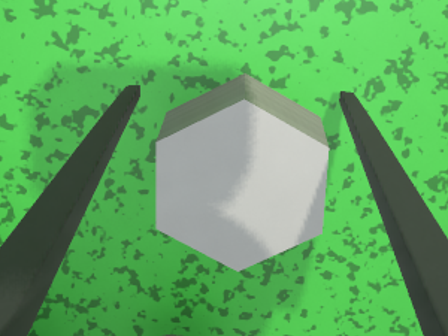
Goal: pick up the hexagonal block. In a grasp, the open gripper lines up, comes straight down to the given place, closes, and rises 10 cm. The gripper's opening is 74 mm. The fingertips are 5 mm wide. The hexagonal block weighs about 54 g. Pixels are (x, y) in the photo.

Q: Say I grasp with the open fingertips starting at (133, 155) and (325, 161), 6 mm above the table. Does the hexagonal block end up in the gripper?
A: Yes
